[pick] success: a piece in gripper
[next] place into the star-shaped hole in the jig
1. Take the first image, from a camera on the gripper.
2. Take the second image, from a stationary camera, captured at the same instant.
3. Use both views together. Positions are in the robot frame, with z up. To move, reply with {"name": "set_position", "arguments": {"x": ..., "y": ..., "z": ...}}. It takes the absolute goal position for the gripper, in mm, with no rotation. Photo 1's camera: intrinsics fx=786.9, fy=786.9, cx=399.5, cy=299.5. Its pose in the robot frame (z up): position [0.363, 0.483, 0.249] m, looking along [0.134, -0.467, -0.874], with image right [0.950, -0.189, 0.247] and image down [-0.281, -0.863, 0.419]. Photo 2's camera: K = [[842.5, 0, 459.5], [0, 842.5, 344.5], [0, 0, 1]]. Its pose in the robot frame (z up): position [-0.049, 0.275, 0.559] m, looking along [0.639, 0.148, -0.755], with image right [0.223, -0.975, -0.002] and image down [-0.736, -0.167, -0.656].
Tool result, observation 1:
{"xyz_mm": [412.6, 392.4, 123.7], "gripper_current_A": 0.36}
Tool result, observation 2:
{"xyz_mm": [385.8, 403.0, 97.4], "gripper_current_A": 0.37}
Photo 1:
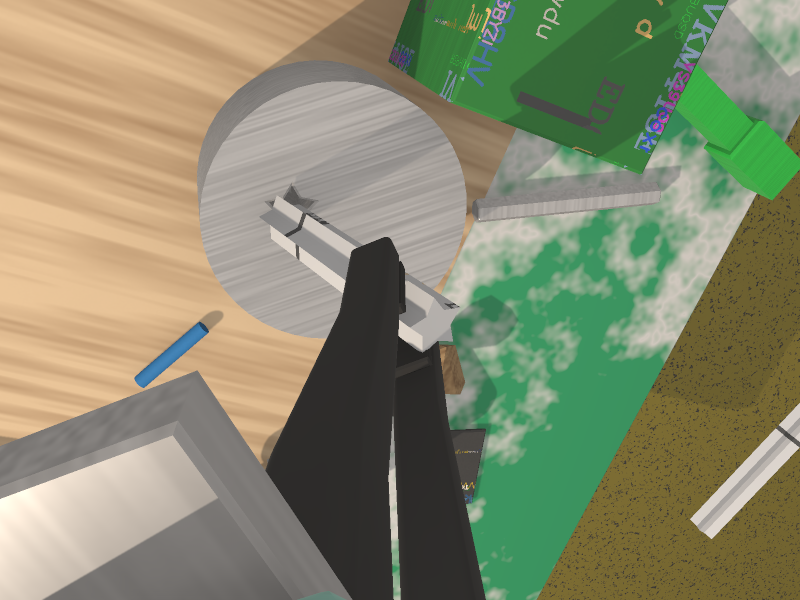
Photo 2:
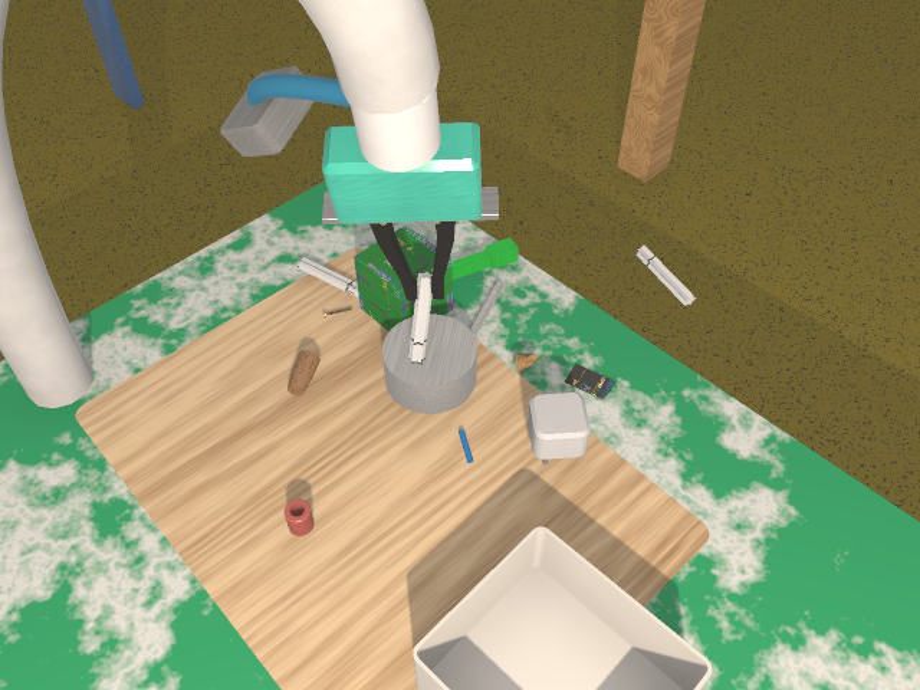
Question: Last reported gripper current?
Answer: 0.37 A
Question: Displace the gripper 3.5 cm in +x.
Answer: {"name": "set_position", "arguments": {"x": 420.8, "y": 403.0, "z": 97.4}}
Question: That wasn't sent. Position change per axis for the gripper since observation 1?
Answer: [-26.8, 10.6, -26.3]
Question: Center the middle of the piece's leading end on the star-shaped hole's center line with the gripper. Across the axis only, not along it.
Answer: {"name": "set_position", "arguments": {"x": 389.6, "y": 402.9, "z": 97.4}}
